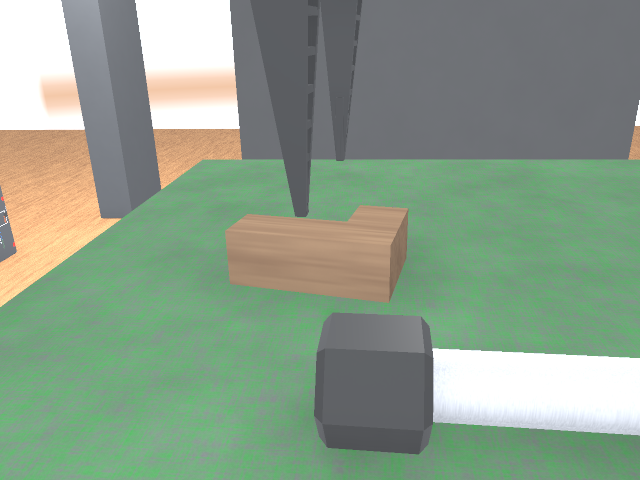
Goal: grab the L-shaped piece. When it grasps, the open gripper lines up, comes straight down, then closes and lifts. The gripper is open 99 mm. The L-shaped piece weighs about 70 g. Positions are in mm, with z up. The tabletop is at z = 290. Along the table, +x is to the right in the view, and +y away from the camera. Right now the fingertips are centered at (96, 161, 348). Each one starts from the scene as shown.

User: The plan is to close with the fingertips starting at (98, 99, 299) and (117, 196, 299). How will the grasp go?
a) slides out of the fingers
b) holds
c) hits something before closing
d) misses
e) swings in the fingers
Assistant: c

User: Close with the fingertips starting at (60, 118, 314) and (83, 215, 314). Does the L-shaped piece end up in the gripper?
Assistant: Yes

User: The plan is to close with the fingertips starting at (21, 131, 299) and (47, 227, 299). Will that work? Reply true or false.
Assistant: false

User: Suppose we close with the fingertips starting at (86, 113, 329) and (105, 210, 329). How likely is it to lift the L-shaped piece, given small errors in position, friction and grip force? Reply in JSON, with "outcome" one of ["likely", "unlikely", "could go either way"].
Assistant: {"outcome": "unlikely"}

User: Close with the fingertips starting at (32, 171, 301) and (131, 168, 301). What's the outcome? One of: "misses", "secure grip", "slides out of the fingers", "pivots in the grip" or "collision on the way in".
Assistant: collision on the way in

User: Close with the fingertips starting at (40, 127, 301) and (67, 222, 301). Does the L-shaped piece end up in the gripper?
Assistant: Yes

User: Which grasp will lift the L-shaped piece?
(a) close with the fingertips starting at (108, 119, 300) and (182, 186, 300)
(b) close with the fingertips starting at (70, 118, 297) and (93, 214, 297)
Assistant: (b)

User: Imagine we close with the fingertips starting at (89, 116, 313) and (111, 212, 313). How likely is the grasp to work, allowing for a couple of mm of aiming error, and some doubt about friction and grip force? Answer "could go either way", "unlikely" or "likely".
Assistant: likely
